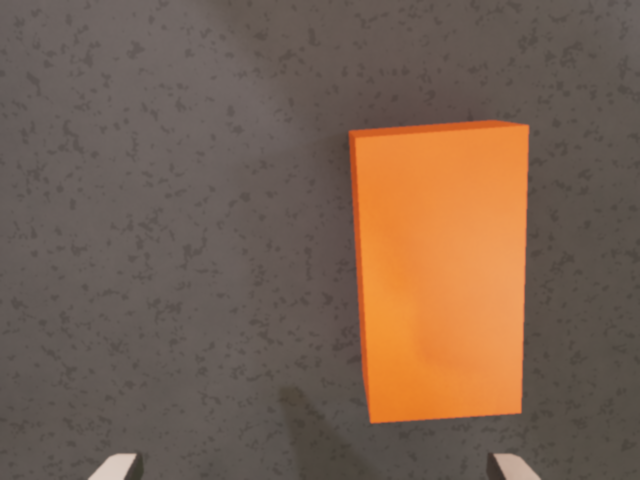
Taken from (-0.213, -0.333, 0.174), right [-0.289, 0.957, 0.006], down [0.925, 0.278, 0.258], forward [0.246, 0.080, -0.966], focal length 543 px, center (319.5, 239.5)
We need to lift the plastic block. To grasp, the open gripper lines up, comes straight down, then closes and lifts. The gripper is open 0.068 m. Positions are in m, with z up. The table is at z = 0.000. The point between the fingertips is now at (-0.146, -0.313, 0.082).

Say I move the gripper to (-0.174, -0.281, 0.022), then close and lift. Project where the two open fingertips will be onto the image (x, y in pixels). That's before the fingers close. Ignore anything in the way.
(330, 278) and (559, 279)

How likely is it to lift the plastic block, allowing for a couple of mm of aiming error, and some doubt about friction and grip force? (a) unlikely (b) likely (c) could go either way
b

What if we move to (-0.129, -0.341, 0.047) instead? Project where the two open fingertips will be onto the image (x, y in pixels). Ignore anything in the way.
(64, 403) and (322, 403)
